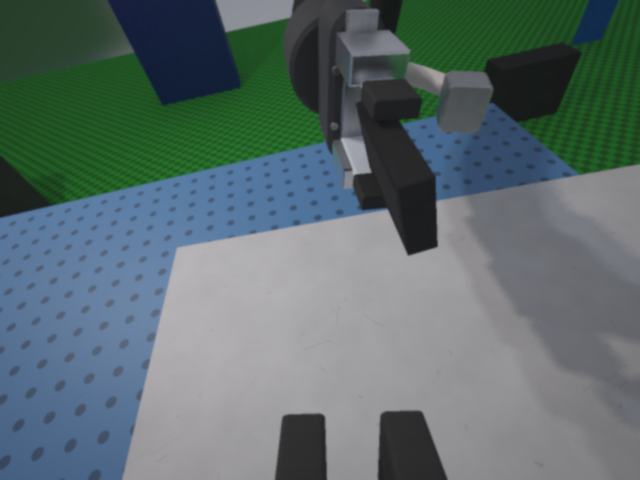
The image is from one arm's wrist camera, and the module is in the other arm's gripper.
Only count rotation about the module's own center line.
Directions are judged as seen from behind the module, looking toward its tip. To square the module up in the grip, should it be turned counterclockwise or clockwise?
counterclockwise

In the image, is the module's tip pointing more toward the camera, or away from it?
toward

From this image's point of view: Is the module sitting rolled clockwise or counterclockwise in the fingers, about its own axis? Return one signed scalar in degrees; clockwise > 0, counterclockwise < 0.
-16.7
